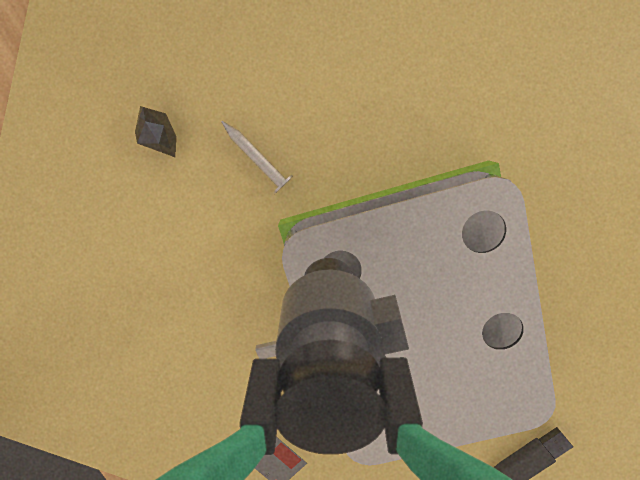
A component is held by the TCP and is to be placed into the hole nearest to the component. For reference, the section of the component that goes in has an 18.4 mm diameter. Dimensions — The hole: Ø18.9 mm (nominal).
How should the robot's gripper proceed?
Swing the component's rear end 11.1° closer to the camera, pivoting on its leading end. Shift the component 4.9 mm right and 7.9 mm farther from the camera. Then push it straight in.
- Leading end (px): (328, 278)
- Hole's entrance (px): (340, 270)
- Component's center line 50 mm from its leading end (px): (330, 380)
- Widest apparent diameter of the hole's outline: 43 px
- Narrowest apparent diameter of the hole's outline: 40 px
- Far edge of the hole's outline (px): (341, 290)
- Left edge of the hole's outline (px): (318, 272)
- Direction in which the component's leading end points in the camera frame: [0.01, -0.46, 0.89]
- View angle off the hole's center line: 20.6°
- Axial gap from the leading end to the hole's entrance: 27.6 mm
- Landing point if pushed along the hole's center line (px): (327, 254)
